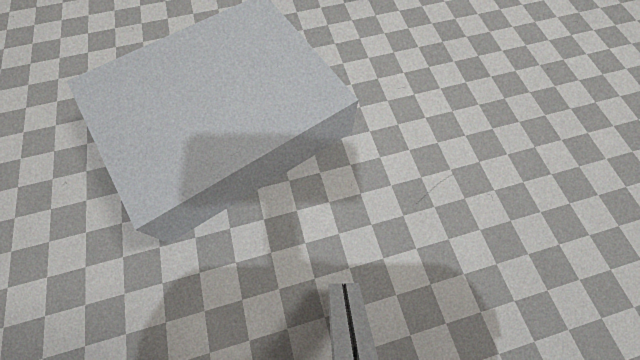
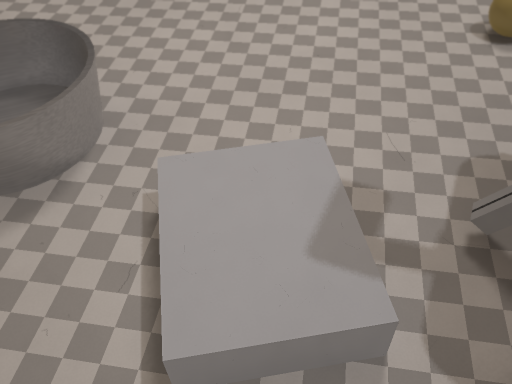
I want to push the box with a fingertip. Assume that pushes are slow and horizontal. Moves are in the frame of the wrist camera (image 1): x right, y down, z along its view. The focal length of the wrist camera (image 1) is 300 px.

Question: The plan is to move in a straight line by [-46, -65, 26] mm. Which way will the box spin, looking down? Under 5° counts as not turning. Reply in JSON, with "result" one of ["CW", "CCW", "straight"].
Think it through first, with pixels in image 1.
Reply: The push goes from [343, 295] to [241, 136].
In image 1, it goes mostly up.
The center of mass is at [220, 108]. Projected to the push's height, it's at [222, 113].
The push's line passes through the center of mass.
Pushing up, through the center of mass, slides it with almost no turn.
Answer: {"result": "straight"}
